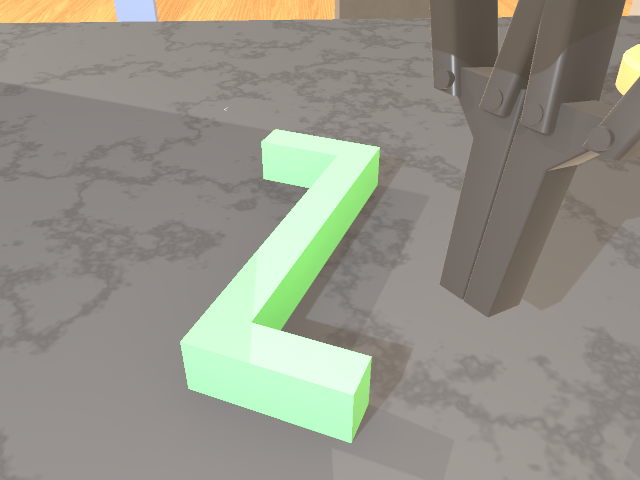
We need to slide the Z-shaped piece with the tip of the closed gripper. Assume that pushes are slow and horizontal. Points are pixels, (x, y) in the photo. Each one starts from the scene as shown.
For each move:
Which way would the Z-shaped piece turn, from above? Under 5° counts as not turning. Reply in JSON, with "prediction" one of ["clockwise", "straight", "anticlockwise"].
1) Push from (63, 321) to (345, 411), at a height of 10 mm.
{"prediction": "anticlockwise"}
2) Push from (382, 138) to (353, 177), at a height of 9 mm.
{"prediction": "straight"}
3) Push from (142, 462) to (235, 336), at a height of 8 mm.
{"prediction": "straight"}
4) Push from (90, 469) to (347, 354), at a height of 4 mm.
{"prediction": "anticlockwise"}
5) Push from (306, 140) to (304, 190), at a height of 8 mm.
{"prediction": "straight"}
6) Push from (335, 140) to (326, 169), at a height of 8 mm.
{"prediction": "straight"}
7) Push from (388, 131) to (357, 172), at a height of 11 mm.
{"prediction": "straight"}
